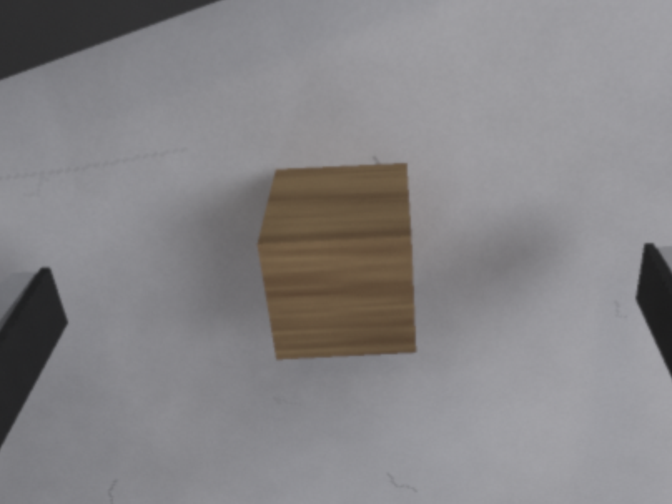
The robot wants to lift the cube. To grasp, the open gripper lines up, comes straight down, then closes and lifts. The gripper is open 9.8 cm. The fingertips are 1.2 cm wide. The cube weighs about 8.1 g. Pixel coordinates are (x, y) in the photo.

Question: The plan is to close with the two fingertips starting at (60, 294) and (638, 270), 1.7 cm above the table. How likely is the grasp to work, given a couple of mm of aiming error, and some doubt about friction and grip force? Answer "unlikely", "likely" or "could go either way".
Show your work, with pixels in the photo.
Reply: Way in: clear.
The fingers overlap it by 0.6 cm from their tips.
Width at the pads: 2.3 cm
Once gripped, the pads press on it head-on.
Weight: about 8.1 g
Center of mass: (343, 258), 0.1 cm horizontally from the middle of where it's gripped
The pads can hold that.
Answer: likely
